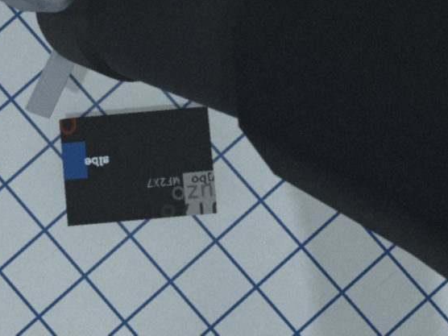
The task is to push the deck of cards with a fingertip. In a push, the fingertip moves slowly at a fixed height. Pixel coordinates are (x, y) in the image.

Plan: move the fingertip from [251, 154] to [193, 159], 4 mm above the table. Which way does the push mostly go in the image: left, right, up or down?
left

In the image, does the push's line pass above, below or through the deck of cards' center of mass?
Through it

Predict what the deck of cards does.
It slides along with almost no turn.
